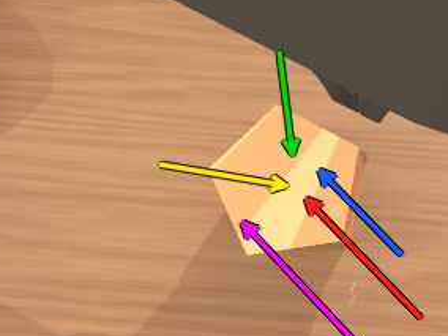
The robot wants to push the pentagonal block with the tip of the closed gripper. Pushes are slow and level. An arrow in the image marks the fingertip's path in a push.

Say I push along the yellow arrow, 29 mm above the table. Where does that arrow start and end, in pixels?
From [161, 164] to [285, 185]

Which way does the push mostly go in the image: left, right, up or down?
right

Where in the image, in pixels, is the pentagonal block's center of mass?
[298, 188]

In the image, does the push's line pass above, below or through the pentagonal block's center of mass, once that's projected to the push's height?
Through it

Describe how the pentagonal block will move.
It slides along with almost no turn.
